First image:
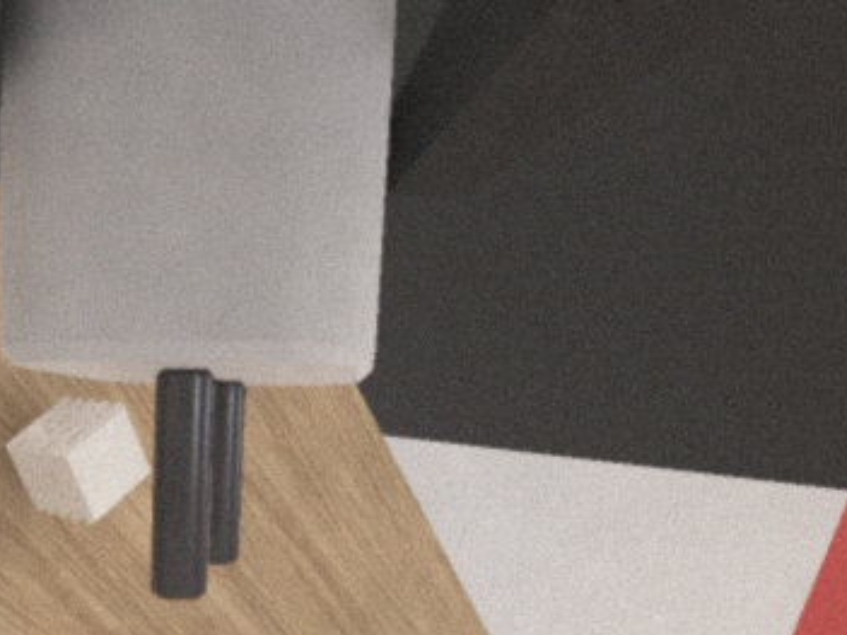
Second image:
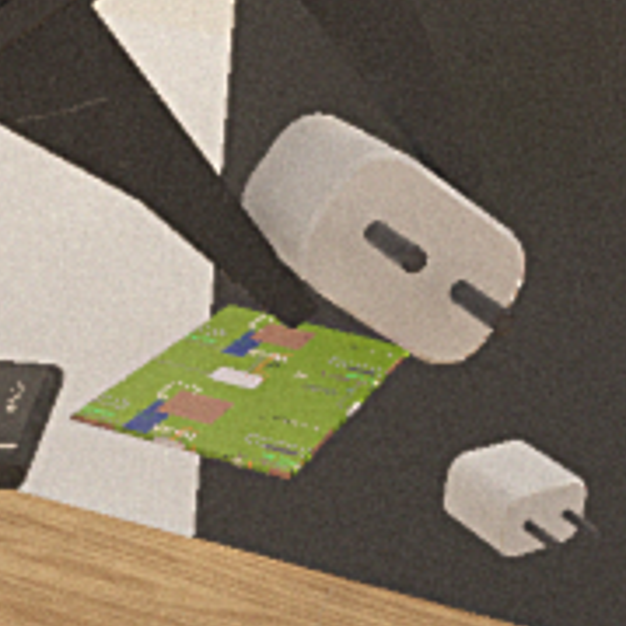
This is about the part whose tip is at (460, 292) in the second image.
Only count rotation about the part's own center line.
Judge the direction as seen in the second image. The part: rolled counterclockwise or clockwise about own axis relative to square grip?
Counterclockwise
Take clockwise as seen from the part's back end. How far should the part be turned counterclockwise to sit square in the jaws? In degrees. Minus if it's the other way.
19.3
